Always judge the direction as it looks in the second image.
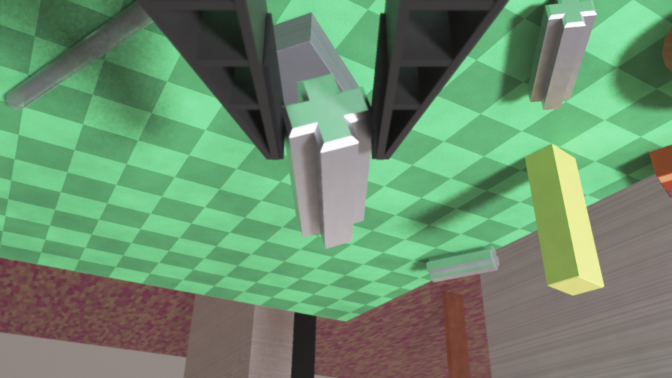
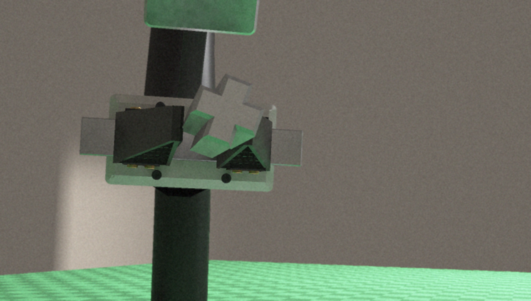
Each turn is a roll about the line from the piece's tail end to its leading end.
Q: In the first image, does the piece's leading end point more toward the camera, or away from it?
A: Away
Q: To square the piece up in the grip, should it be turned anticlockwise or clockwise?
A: Anticlockwise
